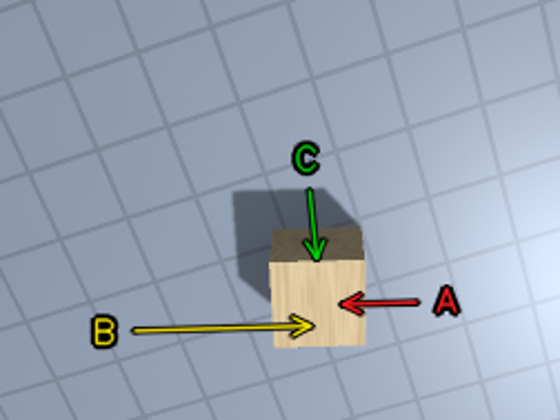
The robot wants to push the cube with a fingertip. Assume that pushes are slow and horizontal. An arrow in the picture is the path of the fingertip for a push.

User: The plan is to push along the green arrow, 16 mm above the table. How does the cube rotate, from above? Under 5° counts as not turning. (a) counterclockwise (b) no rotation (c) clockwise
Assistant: b
